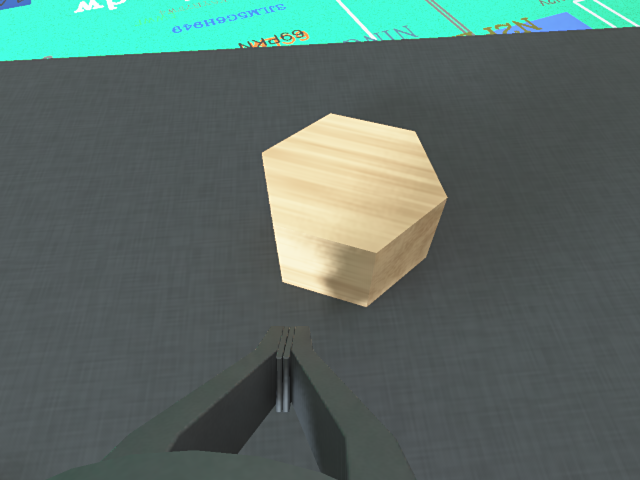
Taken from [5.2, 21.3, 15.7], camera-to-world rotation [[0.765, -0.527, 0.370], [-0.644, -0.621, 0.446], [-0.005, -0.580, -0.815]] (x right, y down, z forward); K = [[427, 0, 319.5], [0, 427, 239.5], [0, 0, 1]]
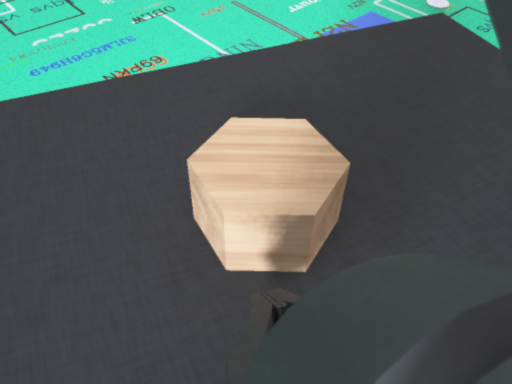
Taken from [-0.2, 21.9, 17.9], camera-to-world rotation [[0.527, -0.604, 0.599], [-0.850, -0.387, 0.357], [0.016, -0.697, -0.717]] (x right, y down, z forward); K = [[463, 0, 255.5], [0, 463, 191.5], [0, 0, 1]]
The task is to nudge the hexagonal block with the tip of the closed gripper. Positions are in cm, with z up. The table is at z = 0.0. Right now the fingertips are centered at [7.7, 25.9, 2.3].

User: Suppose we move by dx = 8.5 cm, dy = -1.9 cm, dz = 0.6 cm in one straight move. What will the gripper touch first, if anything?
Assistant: Nothing
